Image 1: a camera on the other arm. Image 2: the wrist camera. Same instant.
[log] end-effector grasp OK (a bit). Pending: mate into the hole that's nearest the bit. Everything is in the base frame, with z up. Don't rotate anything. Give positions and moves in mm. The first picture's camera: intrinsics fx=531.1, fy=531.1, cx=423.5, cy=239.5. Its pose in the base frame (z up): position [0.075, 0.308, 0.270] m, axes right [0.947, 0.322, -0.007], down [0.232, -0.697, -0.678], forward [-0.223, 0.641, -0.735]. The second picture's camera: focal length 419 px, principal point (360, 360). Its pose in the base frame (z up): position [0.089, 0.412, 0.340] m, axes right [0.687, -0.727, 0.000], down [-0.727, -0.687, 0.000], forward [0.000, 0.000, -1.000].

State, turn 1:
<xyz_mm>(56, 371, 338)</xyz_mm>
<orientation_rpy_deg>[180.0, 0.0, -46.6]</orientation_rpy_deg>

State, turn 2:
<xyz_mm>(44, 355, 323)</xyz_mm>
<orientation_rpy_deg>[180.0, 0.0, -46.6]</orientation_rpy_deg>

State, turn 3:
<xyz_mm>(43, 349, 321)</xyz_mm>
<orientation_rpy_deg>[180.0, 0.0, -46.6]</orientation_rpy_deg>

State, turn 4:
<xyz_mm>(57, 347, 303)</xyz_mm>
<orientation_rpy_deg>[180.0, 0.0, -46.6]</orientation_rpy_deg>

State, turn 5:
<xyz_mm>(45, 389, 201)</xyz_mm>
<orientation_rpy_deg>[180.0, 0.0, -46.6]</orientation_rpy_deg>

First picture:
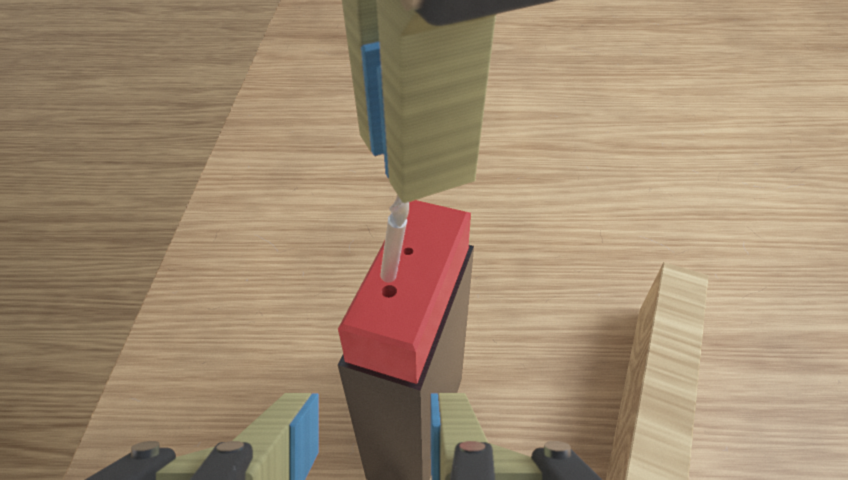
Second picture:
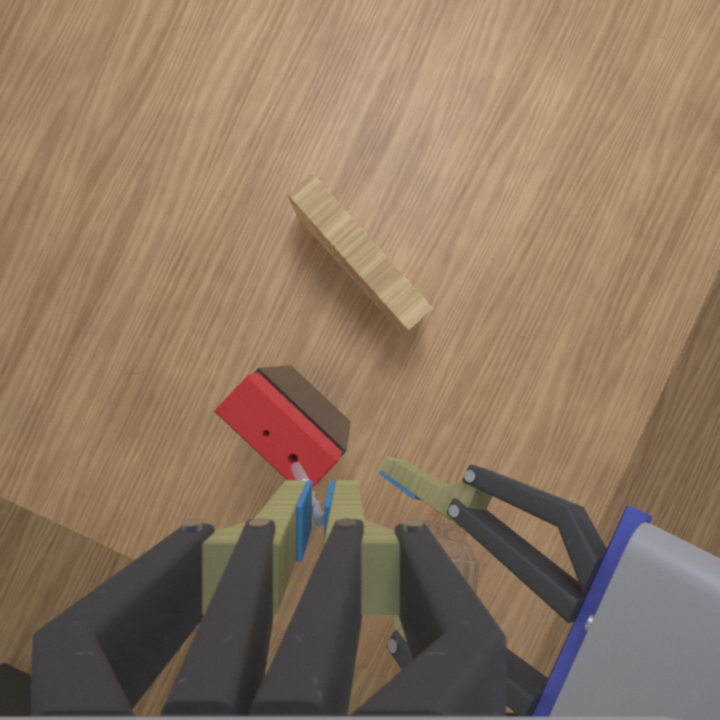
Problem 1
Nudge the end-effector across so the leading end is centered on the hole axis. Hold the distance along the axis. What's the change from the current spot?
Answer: (-2, 3, 0)
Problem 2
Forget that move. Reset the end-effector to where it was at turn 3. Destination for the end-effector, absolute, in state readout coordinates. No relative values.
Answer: (43, 349, 321)
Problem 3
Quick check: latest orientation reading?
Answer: [180.0, 0.0, -46.6]
